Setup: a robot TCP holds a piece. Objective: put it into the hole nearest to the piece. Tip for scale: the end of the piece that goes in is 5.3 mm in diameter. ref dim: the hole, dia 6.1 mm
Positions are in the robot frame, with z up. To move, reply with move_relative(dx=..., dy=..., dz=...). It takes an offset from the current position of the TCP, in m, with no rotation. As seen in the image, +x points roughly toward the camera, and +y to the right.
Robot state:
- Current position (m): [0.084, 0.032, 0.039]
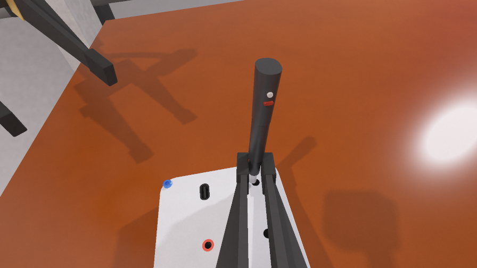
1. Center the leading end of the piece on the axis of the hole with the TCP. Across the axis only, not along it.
move_relative(dx=0.000, dy=0.002, dz=0.000)
